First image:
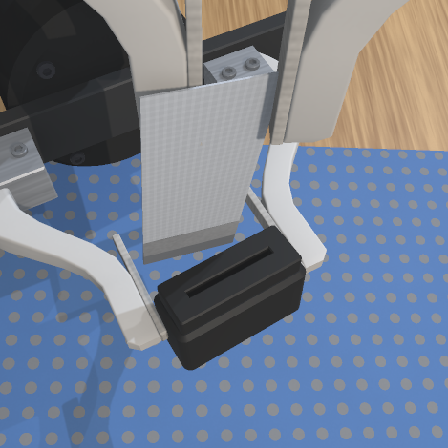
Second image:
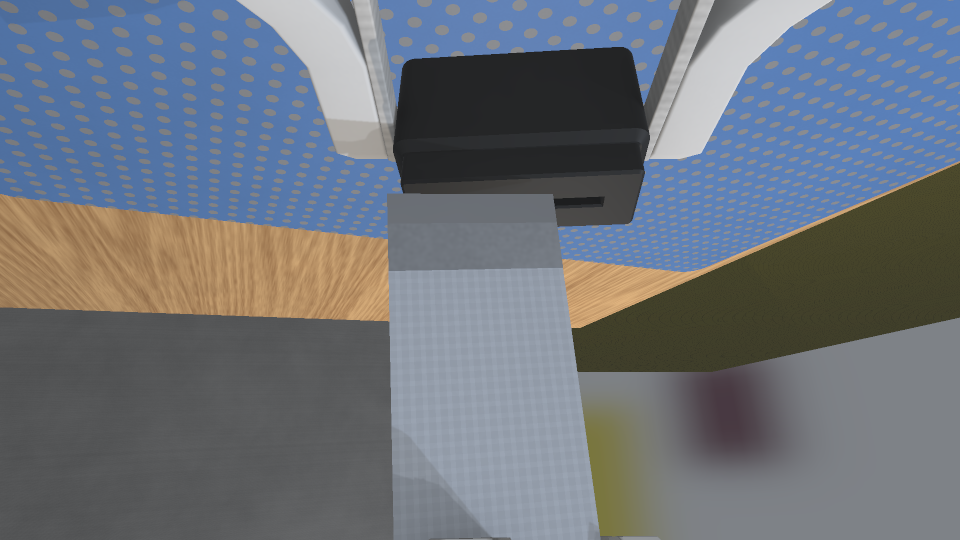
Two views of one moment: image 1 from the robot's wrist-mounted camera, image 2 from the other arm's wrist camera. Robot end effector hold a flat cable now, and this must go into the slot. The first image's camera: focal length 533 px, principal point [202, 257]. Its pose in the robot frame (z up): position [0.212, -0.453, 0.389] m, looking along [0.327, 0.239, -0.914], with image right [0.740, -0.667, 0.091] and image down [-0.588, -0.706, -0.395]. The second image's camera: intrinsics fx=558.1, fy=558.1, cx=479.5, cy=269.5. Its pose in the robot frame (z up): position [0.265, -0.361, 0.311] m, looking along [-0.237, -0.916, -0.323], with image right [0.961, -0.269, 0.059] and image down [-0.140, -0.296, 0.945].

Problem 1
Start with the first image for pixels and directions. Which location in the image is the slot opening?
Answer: [229, 271]
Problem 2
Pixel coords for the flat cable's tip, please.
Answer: [188, 252]
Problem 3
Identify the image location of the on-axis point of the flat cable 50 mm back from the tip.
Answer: [213, 94]
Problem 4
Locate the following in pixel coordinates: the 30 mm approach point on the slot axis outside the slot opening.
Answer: [226, 183]
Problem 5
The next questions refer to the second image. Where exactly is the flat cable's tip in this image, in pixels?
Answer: [471, 194]
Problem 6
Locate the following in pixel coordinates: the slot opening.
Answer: [521, 205]
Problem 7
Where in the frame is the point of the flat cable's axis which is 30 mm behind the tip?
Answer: [492, 446]
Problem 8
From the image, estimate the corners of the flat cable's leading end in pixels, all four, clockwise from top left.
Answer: [389, 193], [550, 194], [549, 196], [389, 195]
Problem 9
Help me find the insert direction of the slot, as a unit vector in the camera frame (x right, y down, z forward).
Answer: [0.00, -0.85, 0.52]
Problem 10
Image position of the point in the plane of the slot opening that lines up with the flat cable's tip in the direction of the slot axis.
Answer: [472, 172]
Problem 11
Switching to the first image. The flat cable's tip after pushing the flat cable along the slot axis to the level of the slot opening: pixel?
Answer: [190, 261]
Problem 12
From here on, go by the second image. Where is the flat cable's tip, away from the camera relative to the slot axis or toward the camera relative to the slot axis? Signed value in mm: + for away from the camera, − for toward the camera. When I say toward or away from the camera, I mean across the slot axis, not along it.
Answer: -7.0
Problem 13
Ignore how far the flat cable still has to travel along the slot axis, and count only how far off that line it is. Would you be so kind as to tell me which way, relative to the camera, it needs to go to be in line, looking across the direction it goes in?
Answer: Away from the camera
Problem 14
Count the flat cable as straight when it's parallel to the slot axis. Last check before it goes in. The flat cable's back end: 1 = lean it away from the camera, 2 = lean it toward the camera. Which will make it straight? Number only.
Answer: 2
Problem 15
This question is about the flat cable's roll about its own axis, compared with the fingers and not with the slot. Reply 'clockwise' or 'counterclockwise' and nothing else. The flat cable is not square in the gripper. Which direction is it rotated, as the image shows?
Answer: counterclockwise
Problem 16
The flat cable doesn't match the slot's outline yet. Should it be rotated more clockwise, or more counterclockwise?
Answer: It should be rotated more counterclockwise.
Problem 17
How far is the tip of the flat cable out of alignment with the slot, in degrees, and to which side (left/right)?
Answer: 4 degrees, left
